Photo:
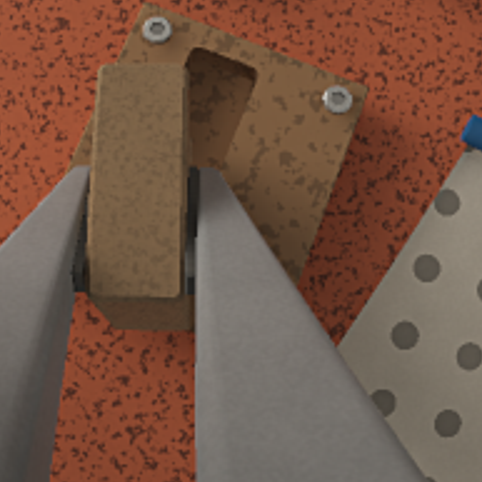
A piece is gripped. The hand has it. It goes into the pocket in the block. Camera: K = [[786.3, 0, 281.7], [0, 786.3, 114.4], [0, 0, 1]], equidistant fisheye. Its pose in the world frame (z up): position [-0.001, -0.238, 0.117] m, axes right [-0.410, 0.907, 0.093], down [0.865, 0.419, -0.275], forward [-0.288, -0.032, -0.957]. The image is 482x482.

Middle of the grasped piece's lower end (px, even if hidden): [151, 232]
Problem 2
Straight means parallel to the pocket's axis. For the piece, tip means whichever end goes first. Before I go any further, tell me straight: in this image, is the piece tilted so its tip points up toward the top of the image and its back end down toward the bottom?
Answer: No
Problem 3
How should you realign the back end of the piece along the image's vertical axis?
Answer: Tilt it down
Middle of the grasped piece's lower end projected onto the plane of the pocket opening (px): [153, 234]
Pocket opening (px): [191, 140]
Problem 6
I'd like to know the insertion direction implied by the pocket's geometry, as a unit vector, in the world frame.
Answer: [0.00, 0.00, -1.00]
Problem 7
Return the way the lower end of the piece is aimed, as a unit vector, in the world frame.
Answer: [0.11, 0.05, -0.99]
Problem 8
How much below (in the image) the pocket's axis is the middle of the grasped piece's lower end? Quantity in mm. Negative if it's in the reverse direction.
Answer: 19
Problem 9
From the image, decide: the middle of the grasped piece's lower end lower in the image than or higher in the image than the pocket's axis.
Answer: Lower
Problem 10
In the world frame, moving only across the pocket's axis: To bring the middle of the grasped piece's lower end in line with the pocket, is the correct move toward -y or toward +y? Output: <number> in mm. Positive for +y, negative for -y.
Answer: -1
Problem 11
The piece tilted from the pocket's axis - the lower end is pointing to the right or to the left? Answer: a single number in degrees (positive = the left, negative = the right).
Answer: 0.2
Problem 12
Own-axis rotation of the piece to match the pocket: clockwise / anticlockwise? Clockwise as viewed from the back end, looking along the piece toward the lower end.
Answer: Clockwise
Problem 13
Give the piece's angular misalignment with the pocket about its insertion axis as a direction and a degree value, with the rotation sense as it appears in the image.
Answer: anticlockwise 21.5 deg
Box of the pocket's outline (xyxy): [119, 44, 261, 243]
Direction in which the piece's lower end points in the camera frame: [-0.10, 0.39, 0.92]
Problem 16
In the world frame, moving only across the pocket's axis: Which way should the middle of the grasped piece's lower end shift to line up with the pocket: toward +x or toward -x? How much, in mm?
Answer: 20 mm -x
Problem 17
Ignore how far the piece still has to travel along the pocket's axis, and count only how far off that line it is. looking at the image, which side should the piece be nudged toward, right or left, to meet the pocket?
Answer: right
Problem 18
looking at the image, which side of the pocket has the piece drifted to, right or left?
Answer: left
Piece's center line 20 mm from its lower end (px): [144, 202]
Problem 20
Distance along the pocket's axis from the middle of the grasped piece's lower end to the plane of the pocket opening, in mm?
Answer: Hard to tell when looking along the axis: roughly 0 to 15 mm. A side view would settle it.
